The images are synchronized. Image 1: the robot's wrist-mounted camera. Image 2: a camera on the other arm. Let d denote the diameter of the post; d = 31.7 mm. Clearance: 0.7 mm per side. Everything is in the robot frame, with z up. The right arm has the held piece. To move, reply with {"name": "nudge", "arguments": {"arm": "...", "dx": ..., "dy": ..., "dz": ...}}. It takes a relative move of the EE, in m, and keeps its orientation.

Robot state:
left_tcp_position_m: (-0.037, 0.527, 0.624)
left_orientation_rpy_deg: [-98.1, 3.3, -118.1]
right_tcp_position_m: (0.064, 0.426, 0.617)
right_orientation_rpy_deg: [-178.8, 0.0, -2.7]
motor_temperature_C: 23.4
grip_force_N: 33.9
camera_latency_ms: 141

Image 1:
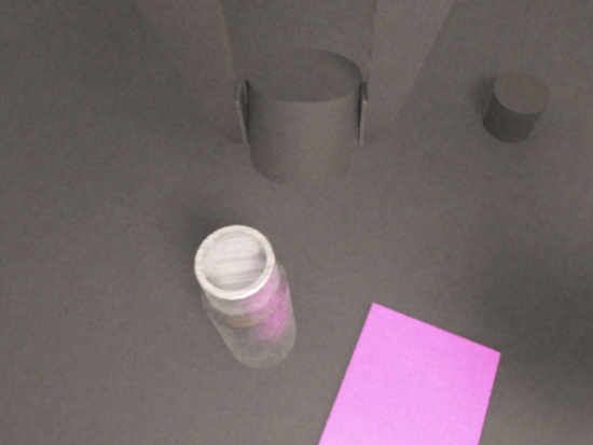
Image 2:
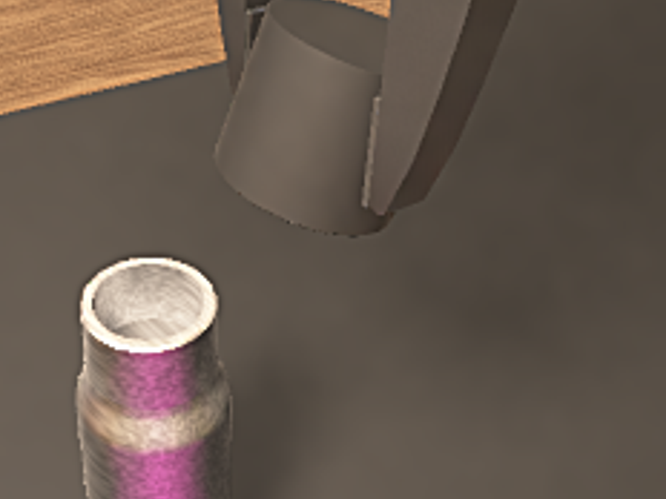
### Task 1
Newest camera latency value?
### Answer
141 ms
